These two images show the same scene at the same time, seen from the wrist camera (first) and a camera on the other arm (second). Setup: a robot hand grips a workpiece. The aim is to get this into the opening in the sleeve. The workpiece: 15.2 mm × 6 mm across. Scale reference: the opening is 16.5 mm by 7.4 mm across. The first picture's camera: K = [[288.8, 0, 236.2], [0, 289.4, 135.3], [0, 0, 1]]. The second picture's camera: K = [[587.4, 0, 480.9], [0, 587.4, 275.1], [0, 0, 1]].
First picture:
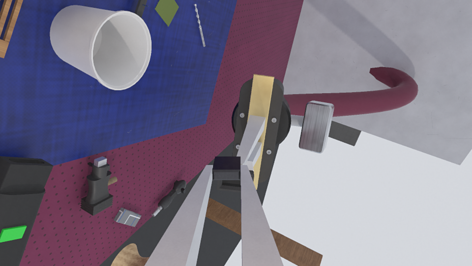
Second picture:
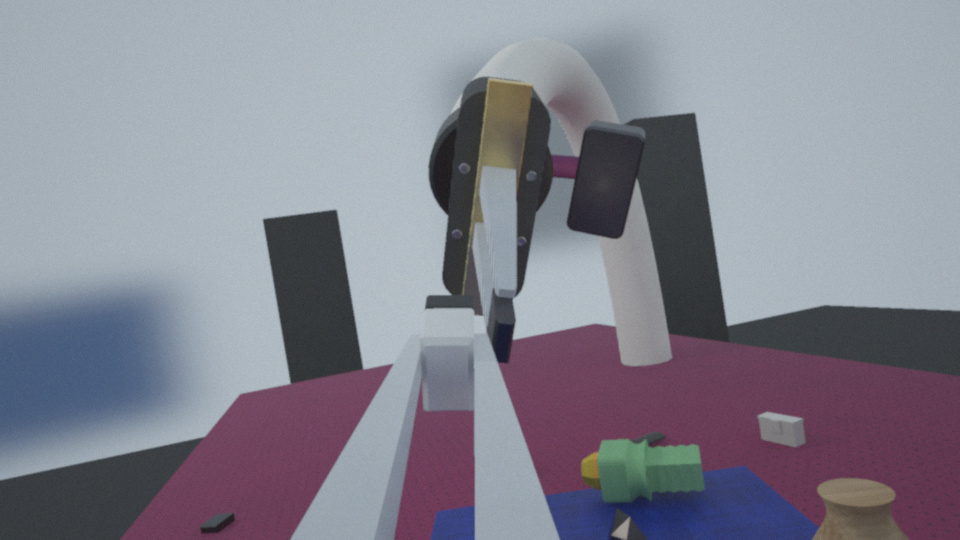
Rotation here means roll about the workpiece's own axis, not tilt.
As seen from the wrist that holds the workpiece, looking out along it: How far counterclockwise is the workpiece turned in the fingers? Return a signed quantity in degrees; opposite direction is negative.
0
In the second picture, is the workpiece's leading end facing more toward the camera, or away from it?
Toward
